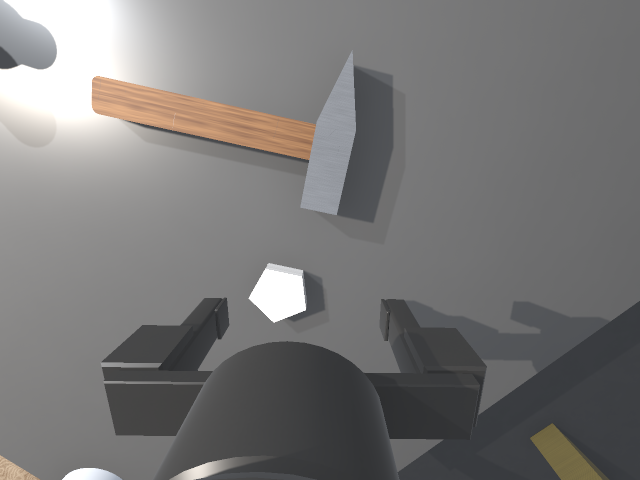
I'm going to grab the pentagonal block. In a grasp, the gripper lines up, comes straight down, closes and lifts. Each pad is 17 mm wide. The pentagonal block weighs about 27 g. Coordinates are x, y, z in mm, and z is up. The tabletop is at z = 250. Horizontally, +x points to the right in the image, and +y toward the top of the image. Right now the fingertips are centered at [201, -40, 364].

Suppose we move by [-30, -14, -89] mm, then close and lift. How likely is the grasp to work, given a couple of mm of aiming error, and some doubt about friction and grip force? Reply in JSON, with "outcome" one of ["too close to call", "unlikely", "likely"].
{"outcome": "unlikely"}

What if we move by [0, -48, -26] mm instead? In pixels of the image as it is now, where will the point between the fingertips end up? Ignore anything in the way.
[307, 356]

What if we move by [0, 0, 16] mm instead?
[302, 328]

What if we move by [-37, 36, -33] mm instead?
[247, 232]

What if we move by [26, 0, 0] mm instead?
[351, 312]
